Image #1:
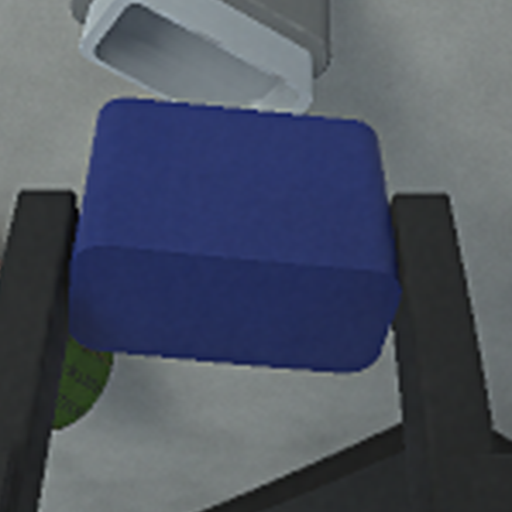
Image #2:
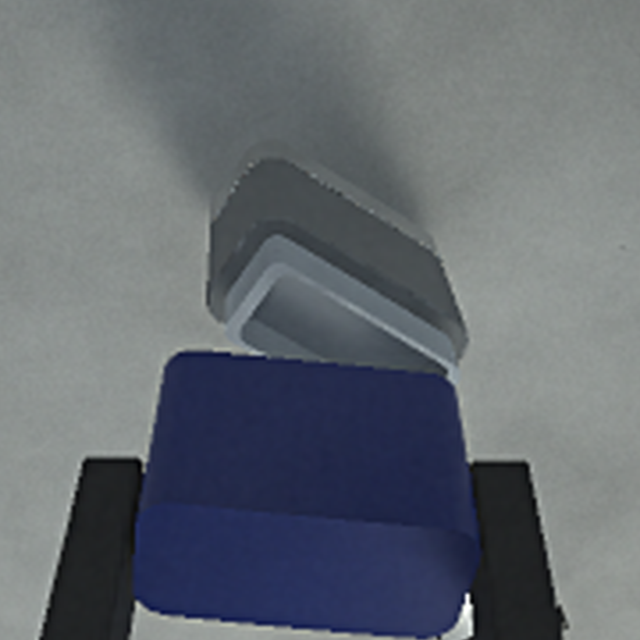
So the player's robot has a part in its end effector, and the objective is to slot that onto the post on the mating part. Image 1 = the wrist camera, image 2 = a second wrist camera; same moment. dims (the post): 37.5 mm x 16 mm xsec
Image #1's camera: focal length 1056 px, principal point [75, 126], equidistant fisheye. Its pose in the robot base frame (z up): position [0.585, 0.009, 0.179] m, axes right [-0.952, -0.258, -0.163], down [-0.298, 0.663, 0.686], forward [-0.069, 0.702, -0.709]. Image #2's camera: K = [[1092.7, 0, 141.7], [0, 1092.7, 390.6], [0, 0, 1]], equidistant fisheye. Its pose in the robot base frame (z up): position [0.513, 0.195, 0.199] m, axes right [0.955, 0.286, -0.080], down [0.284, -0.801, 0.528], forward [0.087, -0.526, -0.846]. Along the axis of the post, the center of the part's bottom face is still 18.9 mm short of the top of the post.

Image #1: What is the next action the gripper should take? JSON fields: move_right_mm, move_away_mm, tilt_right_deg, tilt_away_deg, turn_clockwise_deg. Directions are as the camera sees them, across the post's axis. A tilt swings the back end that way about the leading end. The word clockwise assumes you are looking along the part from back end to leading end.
{"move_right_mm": -7.2, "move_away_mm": -0.1, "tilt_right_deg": -2, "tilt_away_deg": 6, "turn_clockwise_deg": 28}

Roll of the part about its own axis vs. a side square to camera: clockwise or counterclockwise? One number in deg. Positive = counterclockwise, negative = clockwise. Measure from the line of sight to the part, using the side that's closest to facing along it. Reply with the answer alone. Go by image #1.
-7

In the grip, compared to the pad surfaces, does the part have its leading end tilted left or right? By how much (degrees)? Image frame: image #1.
0°

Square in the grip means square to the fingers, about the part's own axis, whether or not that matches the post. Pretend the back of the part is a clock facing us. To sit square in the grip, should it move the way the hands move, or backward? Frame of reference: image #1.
It should move backward, 7°.

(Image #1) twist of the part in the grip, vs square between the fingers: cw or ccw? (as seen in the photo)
cw

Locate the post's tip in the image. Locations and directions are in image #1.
[196, 74]

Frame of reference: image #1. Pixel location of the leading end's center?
[234, 161]

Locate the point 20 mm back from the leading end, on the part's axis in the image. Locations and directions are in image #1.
[232, 254]

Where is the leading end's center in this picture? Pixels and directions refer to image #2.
[306, 416]

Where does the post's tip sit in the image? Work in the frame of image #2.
[345, 354]

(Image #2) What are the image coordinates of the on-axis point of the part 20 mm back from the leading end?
[305, 513]

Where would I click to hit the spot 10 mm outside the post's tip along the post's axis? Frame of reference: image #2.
[350, 387]

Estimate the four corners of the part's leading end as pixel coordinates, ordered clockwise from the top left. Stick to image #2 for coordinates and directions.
[164, 345], [463, 375], [434, 482], [158, 455]

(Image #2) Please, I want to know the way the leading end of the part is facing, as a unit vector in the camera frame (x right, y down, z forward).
[0.12, -0.61, 0.78]

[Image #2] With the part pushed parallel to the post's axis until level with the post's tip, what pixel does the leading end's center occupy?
[300, 351]

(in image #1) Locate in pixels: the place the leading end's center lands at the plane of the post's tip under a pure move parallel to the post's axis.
[240, 79]

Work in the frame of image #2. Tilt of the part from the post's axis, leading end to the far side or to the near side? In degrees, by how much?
5° to the near side
